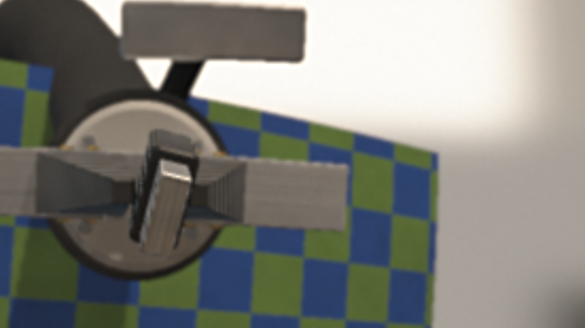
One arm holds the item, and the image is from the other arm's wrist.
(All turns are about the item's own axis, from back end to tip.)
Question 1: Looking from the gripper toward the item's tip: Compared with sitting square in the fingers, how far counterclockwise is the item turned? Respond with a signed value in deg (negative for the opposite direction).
11
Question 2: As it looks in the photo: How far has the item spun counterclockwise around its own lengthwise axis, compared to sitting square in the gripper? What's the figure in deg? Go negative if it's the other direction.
-11
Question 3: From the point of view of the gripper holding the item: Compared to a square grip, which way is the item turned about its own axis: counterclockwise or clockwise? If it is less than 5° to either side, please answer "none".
counterclockwise
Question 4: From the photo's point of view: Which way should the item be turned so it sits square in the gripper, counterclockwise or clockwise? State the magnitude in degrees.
11° counterclockwise
